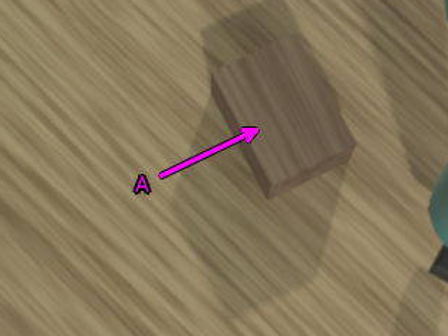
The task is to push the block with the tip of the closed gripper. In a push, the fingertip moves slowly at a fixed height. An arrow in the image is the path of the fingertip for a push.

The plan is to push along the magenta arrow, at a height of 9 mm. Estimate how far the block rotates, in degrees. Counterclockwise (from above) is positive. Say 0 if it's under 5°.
0
